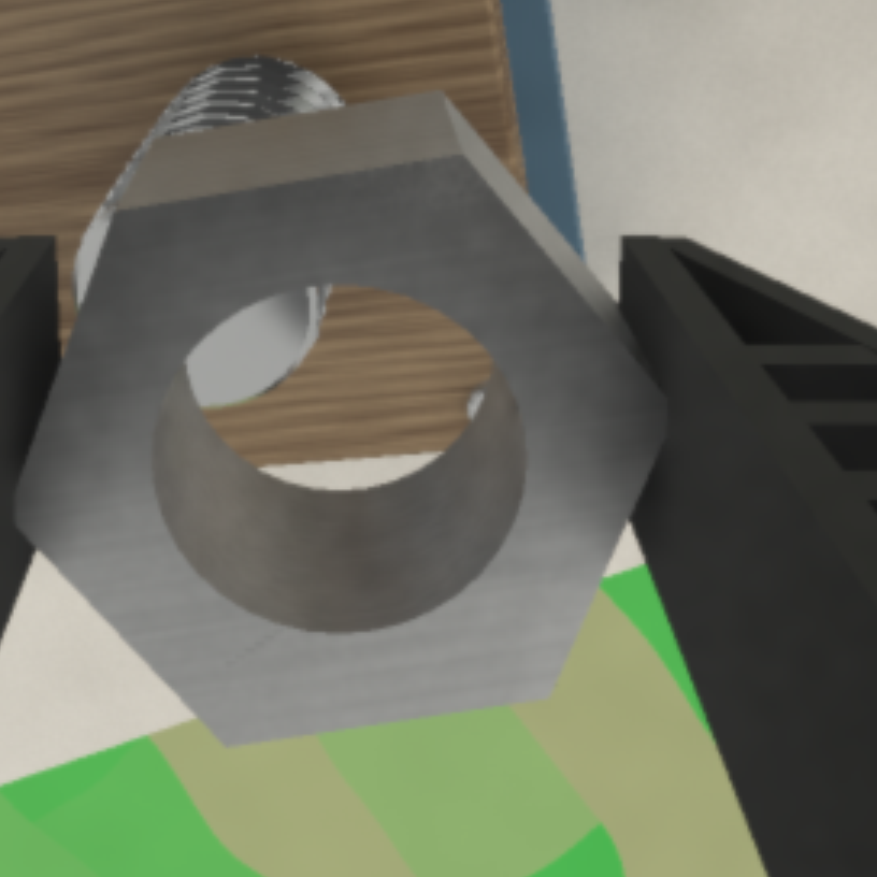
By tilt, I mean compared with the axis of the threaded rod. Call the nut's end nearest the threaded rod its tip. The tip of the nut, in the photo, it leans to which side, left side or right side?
left
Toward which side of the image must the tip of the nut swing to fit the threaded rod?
Right
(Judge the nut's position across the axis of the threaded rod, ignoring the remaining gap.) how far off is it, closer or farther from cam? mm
closer, 8.2 mm
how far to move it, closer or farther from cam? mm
farther, 8.2 mm
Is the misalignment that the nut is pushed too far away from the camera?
No
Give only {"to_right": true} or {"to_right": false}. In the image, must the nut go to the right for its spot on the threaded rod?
{"to_right": false}
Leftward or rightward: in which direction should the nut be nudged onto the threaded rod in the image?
Leftward
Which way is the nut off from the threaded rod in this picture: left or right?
right
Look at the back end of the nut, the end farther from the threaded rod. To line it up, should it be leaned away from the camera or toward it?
Away
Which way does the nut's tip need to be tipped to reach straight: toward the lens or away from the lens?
Toward the lens, by 10°.
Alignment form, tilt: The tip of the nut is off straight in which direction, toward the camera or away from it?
The tip is off straight by 10° away from the camera.
